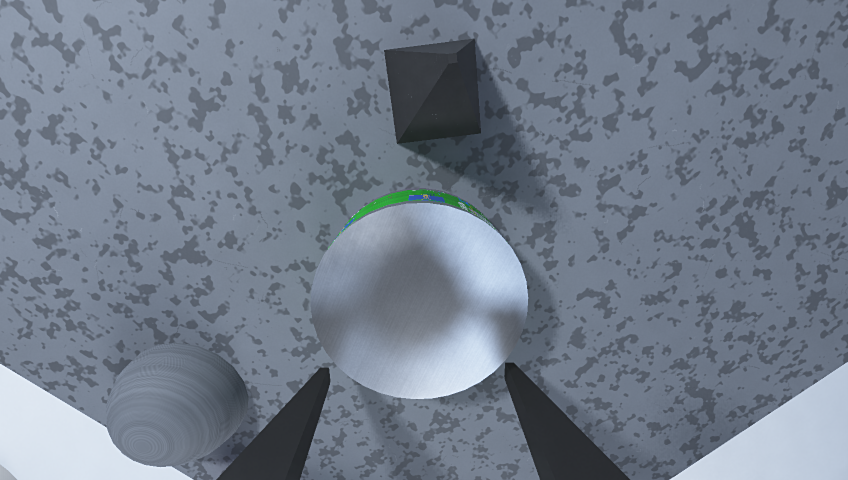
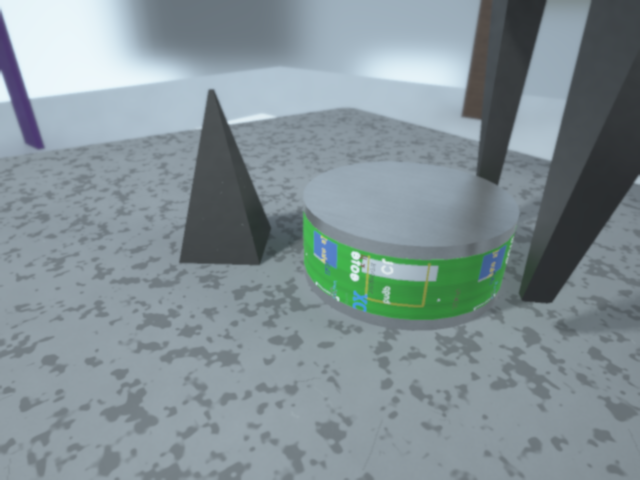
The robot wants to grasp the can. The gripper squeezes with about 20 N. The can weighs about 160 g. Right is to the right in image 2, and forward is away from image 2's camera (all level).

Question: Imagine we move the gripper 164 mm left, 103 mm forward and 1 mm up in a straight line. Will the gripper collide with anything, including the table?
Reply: Yes
